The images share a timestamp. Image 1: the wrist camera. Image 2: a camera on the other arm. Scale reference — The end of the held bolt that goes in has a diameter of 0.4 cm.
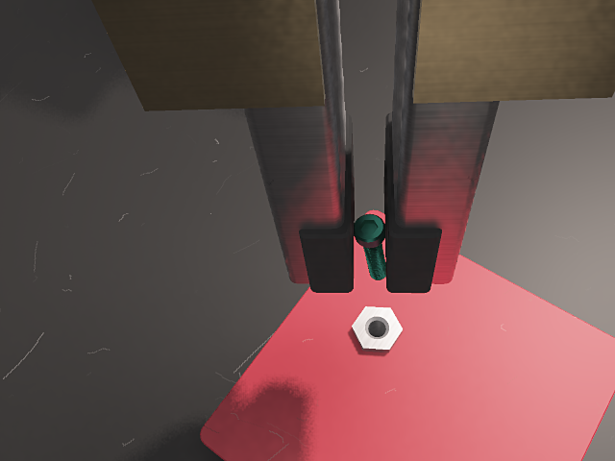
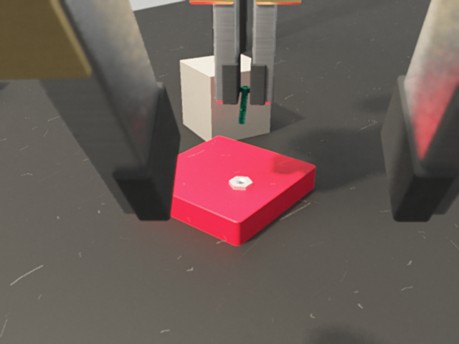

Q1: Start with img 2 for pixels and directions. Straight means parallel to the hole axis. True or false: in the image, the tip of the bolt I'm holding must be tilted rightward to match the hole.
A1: True

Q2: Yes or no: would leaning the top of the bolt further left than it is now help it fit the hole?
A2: yes

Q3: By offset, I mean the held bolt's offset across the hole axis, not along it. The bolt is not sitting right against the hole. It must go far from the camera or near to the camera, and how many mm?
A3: Near to the camera, by 1 mm.

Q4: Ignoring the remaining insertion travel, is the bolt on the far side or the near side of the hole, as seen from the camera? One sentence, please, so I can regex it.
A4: It is on the far side.

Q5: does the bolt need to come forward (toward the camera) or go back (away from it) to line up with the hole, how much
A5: forward, 1 mm
